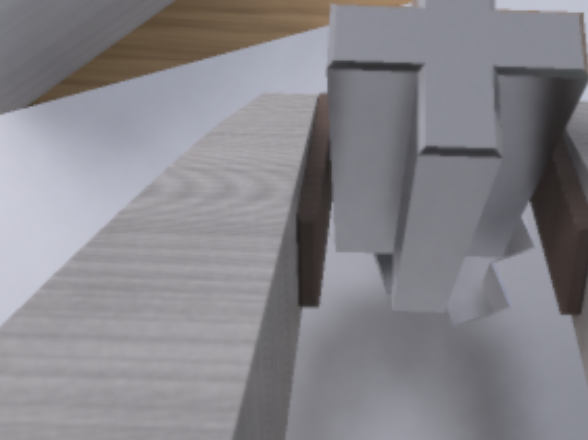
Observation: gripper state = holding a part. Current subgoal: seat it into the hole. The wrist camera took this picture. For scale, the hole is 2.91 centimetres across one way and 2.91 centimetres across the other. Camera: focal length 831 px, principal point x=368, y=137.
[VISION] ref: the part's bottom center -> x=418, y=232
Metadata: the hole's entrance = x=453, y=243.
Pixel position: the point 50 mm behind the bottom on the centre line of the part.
x=452, y=67
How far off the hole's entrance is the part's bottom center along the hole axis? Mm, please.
23.6 mm
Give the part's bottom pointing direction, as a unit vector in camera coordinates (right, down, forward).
[-0.02, 0.45, 0.89]
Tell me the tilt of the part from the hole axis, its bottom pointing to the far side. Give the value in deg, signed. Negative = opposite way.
0
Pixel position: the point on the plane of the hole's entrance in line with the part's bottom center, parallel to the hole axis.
x=410, y=278
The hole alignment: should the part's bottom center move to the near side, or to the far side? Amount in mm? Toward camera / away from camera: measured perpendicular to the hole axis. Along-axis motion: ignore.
far side, 8.7 mm
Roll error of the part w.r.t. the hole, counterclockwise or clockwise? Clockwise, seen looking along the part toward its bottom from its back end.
clockwise
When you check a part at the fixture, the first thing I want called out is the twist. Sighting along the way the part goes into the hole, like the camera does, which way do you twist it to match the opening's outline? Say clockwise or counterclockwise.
counterclockwise
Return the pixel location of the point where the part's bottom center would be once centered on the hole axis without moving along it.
x=466, y=192
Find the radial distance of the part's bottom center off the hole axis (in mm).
10.7 mm
